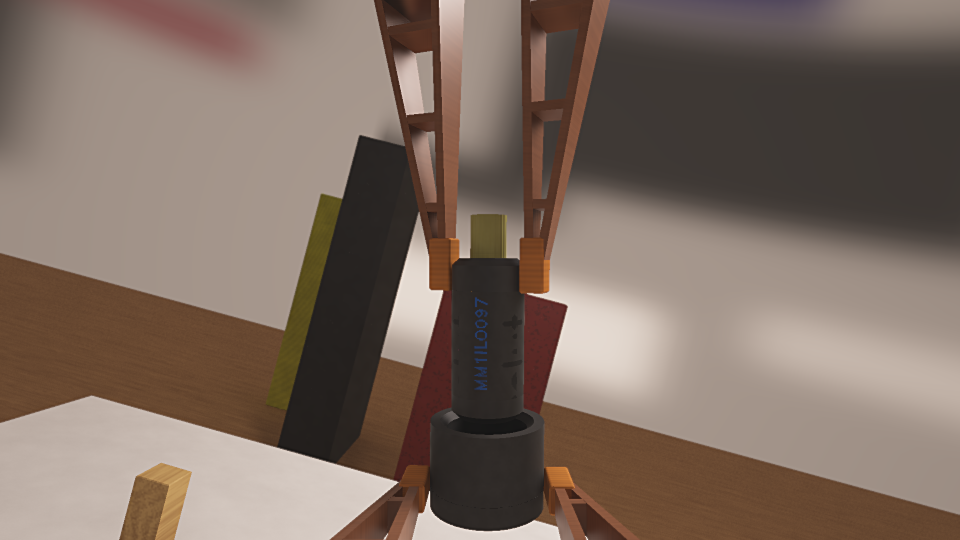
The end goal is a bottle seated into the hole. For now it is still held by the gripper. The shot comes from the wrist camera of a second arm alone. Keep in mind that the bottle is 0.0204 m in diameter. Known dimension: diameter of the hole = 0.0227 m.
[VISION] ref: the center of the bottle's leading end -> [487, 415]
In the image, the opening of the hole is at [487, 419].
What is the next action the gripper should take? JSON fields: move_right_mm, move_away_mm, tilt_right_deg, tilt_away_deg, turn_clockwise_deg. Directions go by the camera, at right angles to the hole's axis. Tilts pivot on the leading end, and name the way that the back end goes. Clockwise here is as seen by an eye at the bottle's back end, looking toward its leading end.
{"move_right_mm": 0.0, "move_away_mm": 0.0, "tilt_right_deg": 0, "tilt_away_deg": 0, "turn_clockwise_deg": 0}
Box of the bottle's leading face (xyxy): [458, 407, 516, 424]
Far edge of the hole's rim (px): [487, 408]
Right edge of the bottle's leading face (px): [516, 415]
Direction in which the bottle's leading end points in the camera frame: [-0.01, 1.00, 0.03]
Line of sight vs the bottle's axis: 74°
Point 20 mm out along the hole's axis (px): [487, 349]
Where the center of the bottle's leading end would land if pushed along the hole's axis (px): [487, 419]
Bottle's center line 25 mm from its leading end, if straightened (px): [487, 327]
